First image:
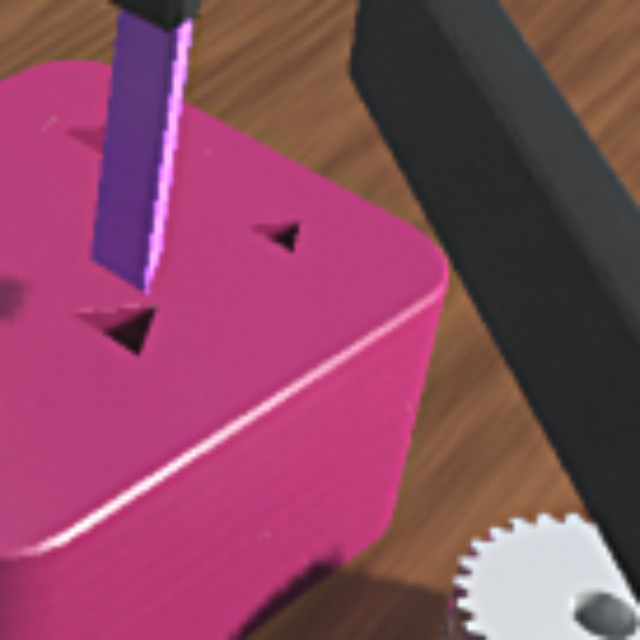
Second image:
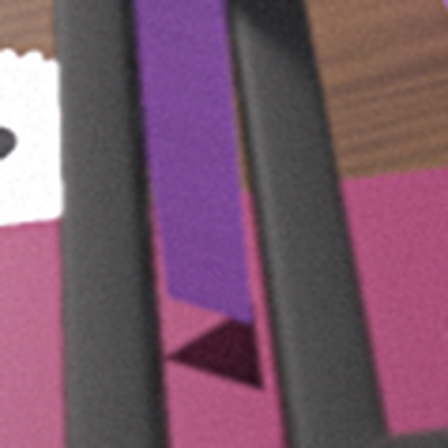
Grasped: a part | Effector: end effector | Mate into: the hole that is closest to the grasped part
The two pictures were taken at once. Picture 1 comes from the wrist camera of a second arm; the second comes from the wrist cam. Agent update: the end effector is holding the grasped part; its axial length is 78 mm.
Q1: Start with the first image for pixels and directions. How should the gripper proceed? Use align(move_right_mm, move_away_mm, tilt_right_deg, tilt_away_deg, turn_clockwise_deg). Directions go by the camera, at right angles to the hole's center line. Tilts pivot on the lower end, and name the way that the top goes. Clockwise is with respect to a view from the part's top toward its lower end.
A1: align(-0.1, 0.1, 0, 0, 0)
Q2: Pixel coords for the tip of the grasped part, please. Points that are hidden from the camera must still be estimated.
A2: (131, 268)
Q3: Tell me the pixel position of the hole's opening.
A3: (123, 324)
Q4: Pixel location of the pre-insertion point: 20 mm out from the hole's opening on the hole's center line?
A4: (142, 176)
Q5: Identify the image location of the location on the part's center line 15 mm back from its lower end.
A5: (146, 154)
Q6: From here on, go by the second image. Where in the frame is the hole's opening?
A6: (227, 350)
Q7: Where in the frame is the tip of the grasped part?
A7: (221, 290)
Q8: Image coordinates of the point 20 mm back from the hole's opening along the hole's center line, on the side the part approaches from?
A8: (211, 196)
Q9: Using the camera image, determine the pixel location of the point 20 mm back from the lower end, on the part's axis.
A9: (203, 127)
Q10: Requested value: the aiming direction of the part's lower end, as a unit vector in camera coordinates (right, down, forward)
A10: [0.04, 0.78, 0.63]
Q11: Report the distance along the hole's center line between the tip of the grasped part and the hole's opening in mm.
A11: 7.9 mm
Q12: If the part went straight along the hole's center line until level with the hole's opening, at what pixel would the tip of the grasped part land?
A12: (227, 348)
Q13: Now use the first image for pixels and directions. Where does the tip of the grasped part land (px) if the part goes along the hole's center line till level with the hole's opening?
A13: (124, 325)
